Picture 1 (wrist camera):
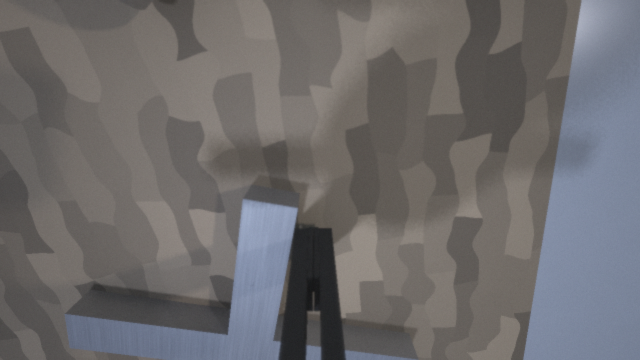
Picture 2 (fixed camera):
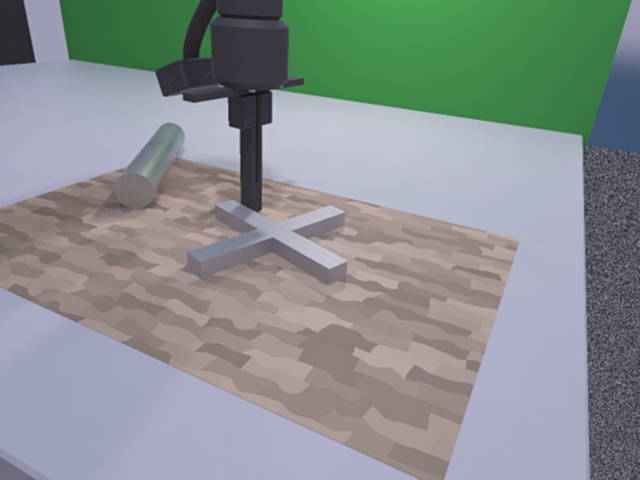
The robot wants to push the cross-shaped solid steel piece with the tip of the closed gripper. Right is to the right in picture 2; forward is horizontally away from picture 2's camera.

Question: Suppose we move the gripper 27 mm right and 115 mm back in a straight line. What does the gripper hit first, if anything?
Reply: The cross-shaped solid steel piece
